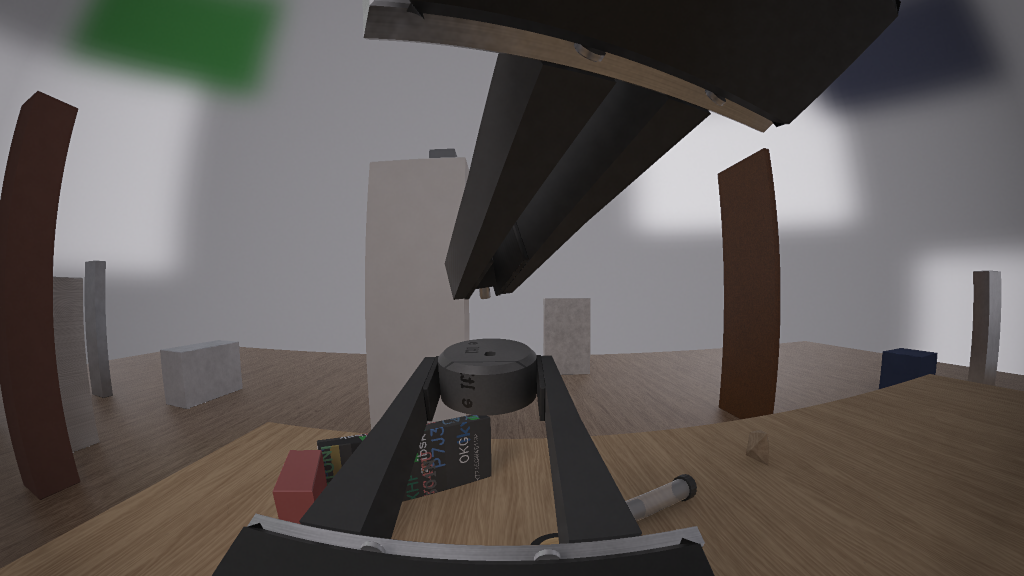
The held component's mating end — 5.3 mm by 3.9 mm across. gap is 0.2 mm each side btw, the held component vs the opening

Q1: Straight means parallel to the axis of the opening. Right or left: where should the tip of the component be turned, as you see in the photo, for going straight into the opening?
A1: left
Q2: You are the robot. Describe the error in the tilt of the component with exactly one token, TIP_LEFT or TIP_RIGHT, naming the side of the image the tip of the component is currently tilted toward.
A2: TIP_RIGHT
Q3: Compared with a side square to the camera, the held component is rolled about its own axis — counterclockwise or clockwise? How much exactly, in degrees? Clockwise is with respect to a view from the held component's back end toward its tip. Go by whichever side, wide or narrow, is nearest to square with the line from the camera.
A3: Can't tell exactly from this view: somewhere between 9° clockwise and 24° counterclockwise. I'd look again from closer, or from another side.
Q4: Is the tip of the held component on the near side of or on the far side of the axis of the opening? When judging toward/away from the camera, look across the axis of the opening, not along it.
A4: near side
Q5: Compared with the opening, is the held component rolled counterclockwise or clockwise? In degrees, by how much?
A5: Hard to tell from this view: probably between 17° clockwise and 16° counterclockwise. A closer look or another angle would help.
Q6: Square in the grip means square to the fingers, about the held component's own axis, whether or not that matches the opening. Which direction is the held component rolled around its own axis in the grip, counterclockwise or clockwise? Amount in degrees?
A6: Can't tell exactly from this view: probably between 29° clockwise and 4° counterclockwise. I'd look again from closer, or from another side.
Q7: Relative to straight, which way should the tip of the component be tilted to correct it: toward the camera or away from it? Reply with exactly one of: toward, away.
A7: toward
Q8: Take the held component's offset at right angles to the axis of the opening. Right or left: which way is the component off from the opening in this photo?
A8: It's off to the left.
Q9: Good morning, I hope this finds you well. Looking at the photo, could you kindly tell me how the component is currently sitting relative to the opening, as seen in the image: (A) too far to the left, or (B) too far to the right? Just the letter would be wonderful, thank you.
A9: A
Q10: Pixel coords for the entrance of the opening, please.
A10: (489,353)
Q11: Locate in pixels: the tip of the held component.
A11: (485,296)
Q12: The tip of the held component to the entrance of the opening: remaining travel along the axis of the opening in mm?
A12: 23 mm
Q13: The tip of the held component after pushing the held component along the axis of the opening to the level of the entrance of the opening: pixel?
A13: (487,357)
